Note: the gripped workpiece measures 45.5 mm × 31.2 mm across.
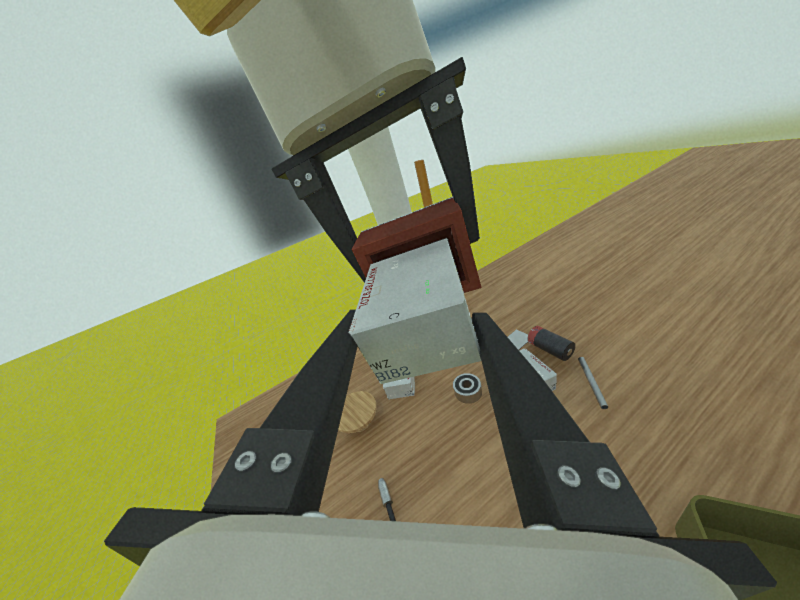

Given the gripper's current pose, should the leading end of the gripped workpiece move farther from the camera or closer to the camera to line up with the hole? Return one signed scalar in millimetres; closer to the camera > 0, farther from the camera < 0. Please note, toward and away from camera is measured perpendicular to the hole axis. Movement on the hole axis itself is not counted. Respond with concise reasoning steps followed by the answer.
Leading end at (416, 274), hole at (418, 269)
Gap along the axis ≈ 4.8 mm
Pushed straight in, it lands at (416, 270)
Its miss has a component of 1.3 px farther from the camera
Scale that way ≈ 1.49 px/mm
Offset = 1.3 / 1.49 = 0.9 mm
=> 0.9

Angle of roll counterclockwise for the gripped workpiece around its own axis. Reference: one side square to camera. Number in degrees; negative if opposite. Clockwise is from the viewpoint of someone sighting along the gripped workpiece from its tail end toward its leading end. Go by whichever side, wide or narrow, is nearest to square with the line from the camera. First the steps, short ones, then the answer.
Across its leading end, its midline runs from (382, 285) to (452, 262)
Square to the camera, that would run from (379, 275) to (454, 273)
So it's rolled about 19° counterclockwise
=> 19

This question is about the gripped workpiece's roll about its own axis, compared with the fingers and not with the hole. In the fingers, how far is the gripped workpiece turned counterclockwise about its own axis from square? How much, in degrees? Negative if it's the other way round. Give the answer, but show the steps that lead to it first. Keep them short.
Across its leading end, its midline runs from (382, 285) to (452, 262)
Square in the fingers, that would run from (379, 273) to (454, 275)
So it's rolled about 21° counterclockwise
=> 21
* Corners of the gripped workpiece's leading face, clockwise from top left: (372, 264), (445, 239), (459, 284), (391, 304)
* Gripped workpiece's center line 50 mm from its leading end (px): (417, 326)
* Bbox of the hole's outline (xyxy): [369, 228, 466, 304]
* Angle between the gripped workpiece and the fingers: 0°
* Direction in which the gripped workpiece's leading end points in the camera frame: [0.05, -0.53, 0.84]
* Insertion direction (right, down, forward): [0.05, -0.53, 0.84]
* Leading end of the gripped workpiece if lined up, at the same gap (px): (418, 273)
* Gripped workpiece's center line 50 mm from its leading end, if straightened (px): (417, 326)
